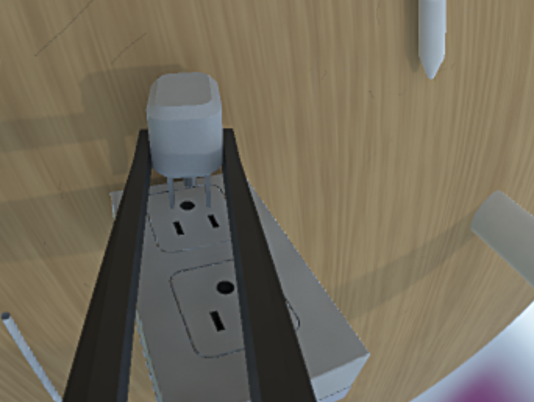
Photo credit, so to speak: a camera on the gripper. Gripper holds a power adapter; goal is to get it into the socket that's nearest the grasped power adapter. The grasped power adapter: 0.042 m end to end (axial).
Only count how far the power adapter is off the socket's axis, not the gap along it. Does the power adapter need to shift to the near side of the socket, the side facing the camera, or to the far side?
near
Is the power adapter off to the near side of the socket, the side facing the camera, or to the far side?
far
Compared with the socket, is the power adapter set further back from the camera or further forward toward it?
Further back
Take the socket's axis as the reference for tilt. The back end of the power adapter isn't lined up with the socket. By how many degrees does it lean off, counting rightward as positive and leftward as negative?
-3°
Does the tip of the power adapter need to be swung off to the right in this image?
No.
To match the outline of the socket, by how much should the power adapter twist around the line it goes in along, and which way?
Anticlockwise, 16°.
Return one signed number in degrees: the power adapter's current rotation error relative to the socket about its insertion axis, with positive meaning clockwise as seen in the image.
16
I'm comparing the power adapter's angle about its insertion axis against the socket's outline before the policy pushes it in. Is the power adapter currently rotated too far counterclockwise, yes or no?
No.
